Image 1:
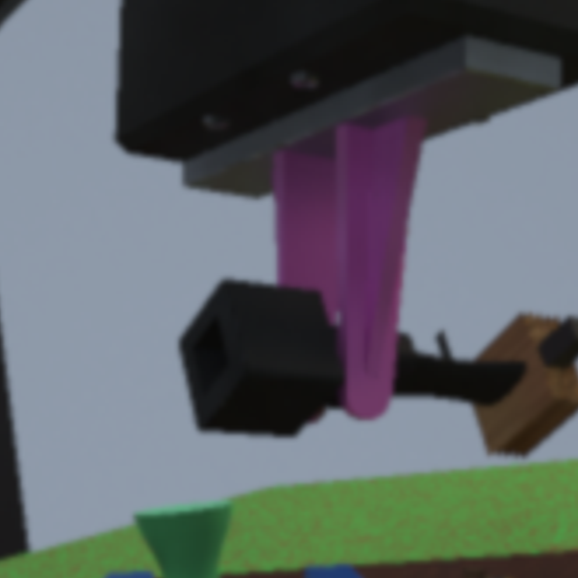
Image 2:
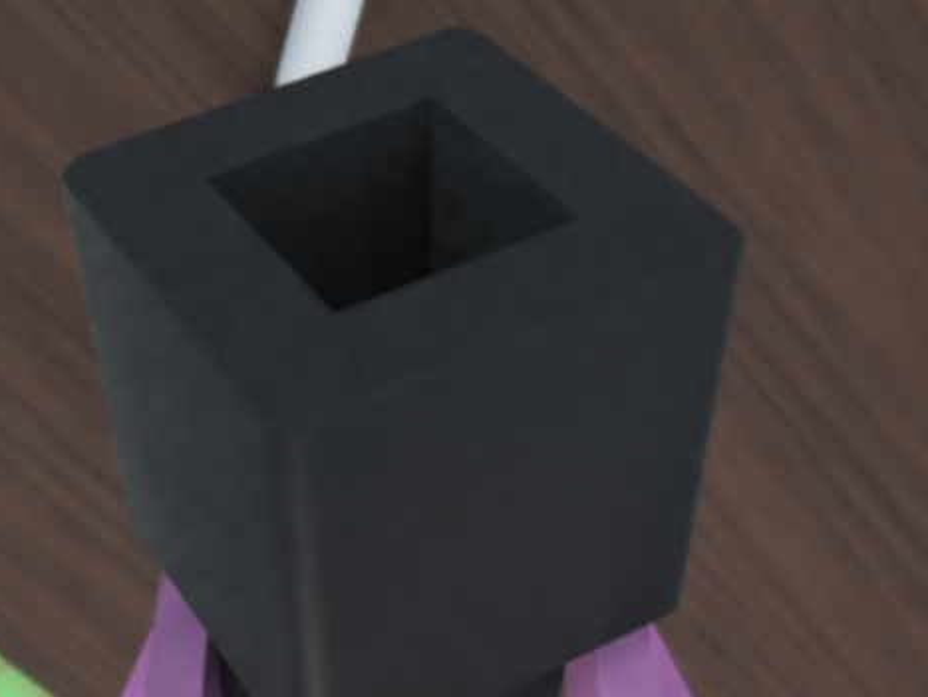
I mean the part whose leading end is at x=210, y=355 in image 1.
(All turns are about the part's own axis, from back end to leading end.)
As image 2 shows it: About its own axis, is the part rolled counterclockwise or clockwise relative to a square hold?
Counterclockwise
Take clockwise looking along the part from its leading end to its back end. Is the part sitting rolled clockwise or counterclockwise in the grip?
Counterclockwise
